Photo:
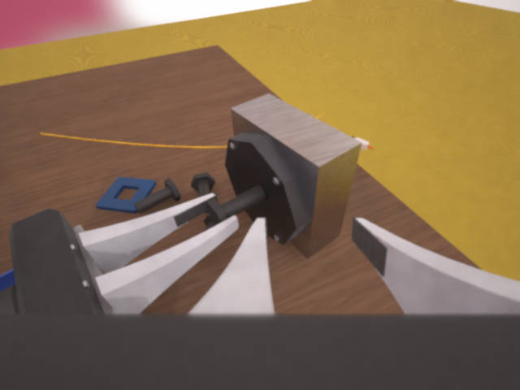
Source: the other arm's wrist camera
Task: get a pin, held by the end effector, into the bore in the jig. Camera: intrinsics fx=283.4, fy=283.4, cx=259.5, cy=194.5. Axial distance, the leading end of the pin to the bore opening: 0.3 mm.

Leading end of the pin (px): [261, 192]
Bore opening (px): [262, 193]
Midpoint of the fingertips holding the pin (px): [226, 209]
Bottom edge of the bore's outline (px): [266, 200]
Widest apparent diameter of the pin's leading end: 15 px
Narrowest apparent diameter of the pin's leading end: 6 px
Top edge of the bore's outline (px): [258, 185]
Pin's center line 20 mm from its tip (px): [242, 202]
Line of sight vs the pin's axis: 66.8°
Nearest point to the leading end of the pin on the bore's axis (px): [262, 193]
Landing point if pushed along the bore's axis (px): [261, 192]

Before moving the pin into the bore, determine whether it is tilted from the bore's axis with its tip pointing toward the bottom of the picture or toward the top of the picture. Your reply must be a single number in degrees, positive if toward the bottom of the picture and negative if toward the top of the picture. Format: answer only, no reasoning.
0.5
